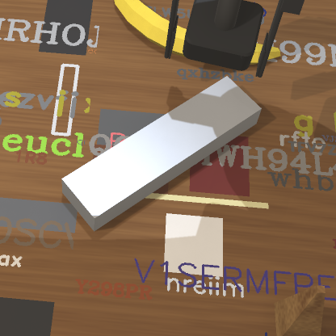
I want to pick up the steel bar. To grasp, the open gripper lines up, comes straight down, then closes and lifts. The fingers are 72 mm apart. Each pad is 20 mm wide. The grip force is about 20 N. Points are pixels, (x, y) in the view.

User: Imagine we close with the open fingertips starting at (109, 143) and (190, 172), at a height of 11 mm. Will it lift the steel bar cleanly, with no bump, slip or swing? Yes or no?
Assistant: No
